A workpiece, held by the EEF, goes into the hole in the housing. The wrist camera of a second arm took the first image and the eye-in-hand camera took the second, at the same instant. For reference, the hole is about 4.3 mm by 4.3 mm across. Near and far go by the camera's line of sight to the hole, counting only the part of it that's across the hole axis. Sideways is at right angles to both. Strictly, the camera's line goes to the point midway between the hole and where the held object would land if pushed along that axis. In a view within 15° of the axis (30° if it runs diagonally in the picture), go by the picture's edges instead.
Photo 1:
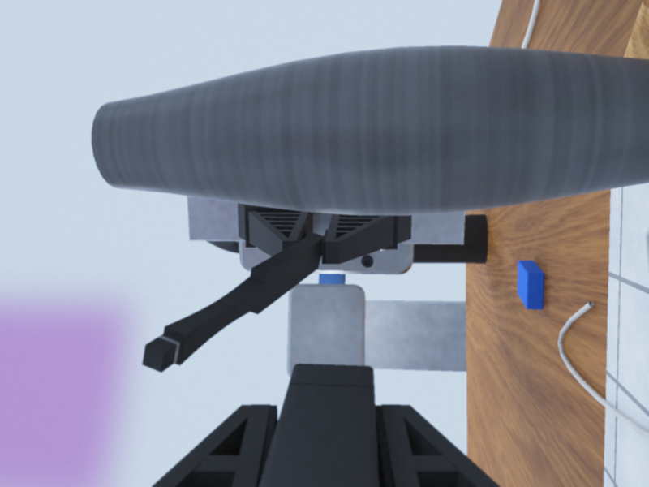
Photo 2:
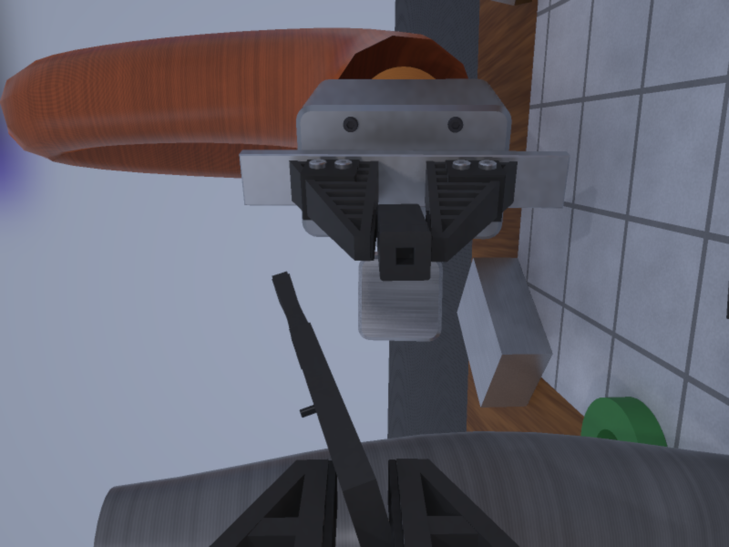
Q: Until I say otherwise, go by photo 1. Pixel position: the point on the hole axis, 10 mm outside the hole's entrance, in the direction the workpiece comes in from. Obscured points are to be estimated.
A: (336, 373)
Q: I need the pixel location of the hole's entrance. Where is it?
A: (333, 401)
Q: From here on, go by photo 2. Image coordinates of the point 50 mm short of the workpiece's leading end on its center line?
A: (317, 377)
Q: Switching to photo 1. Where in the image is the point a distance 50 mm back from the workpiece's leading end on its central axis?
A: (272, 280)
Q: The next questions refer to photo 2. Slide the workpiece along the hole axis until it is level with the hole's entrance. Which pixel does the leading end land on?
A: (283, 275)
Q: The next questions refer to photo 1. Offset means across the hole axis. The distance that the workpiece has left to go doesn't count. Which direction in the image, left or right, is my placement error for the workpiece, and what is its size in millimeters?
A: Left, 28.6 mm
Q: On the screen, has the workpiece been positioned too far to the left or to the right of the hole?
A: It has been positioned too far to the left.
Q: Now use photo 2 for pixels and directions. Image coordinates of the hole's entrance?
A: (405, 256)
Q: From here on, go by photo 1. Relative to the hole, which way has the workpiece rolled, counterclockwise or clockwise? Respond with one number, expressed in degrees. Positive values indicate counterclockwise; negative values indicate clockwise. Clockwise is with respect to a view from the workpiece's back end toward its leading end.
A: +14
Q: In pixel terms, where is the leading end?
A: (152, 359)
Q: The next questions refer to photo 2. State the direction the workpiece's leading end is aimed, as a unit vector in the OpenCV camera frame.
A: [-0.24, -0.31, 0.92]
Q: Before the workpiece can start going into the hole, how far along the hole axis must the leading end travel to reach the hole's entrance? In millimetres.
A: 3.7 mm
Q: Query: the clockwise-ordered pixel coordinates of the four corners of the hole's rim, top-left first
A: (396, 248), (414, 248), (414, 264), (396, 265)
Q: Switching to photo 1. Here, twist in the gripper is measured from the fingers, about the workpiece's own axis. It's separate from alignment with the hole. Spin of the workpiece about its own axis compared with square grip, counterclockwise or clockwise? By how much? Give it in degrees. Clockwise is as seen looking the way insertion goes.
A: Counterclockwise, 14 degrees
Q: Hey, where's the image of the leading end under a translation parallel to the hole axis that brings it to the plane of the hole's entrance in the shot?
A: (143, 368)
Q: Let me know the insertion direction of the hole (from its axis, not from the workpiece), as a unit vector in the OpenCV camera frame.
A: [-0.07, 0.22, -0.97]
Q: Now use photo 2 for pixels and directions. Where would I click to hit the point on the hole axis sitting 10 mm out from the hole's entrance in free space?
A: (408, 269)
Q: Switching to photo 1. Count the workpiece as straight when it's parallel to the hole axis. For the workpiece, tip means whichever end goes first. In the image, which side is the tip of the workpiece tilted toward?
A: Left
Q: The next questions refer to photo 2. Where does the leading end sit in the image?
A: (281, 280)
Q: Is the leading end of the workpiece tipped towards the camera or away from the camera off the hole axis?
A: Away
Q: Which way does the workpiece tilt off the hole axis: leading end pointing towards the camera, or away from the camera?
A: Away
